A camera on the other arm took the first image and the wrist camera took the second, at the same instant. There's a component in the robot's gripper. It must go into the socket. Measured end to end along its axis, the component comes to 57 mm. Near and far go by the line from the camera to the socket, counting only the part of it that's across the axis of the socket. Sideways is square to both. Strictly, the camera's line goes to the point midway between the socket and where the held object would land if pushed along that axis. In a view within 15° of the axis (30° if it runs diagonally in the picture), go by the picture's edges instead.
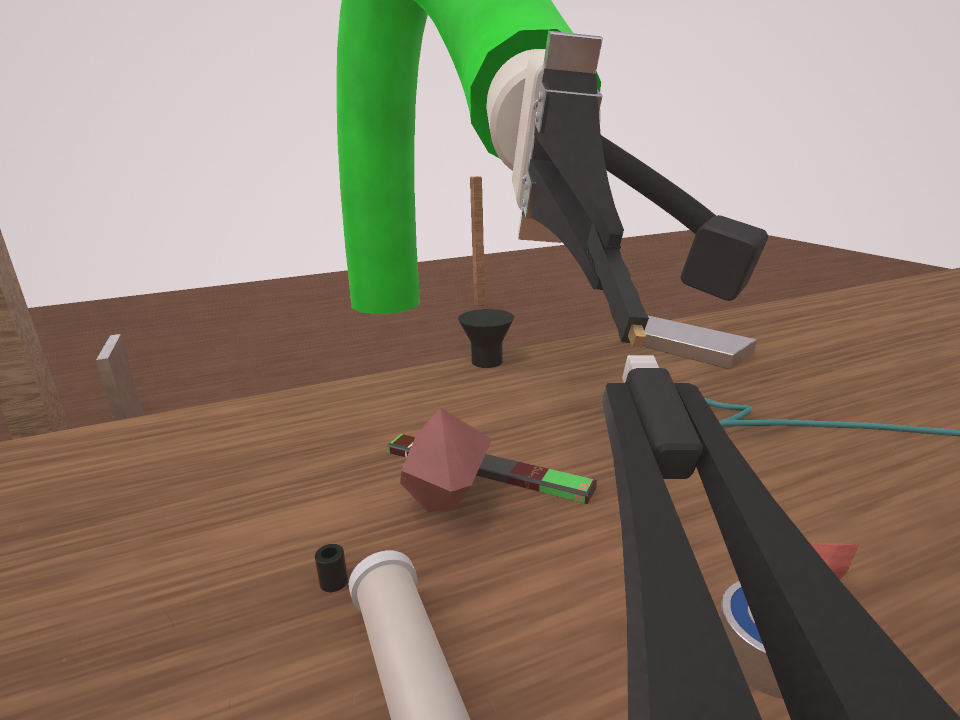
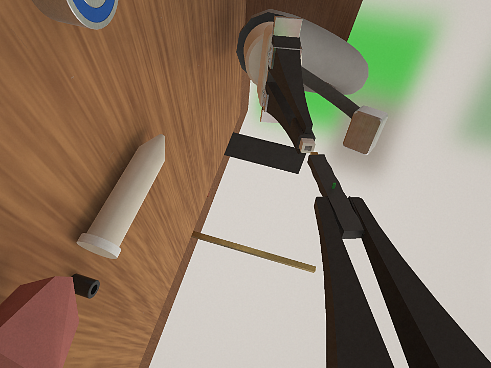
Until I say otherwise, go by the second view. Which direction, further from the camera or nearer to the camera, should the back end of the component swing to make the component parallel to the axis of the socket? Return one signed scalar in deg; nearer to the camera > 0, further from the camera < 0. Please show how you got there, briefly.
If it were straight, the component would be seen about 36° from end-on
It's seen about 37° from end-on
Its back end leans 37 - 36 = 1° further from the camera, so its tip points nearer to the camera
Answer: 1

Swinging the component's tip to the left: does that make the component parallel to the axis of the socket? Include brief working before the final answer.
Tip at (313, 153)
50 mm back along its center line: (346, 221)
If it were straight, that would be at (341, 221)
The difference has a component of 4.0 px to the right
At about 2.58 px/mm, that's 4.0 / 2.58 = 1.6 mm
Its back end leans asin(1.6 / 50) = 2° that way, so its tip points to the left
Answer: No

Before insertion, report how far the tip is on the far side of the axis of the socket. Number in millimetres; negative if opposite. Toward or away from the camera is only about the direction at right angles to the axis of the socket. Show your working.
The second view: tip at (313, 153), socket at (308, 148)
The first view: tip at (639, 341), socket at (637, 367)
Let g be the gap along the axis, d the offset away from the second view's camera, and s the offset to the right in the second view
s ≈ 1.5 mm
In the second view it looks 3.8 mm out along the axis: 0.57 g + 0.82 d - 0.01 s = 3.8
In the first view it looks 2.5 mm across the axis (right is positive): -0.52 d + 0.85 s = 2.5
Solving: g = 10.1 mm, d = -2.4 mm
Answer: -2.4

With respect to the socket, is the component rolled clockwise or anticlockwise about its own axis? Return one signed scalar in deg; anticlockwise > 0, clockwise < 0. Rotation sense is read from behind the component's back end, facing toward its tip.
4

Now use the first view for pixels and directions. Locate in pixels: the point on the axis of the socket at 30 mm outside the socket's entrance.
(611, 299)

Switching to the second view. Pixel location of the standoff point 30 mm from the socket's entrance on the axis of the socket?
(321, 180)

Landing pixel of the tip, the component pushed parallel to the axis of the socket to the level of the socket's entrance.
(309, 143)

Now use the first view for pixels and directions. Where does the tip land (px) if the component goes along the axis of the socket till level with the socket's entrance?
(649, 367)
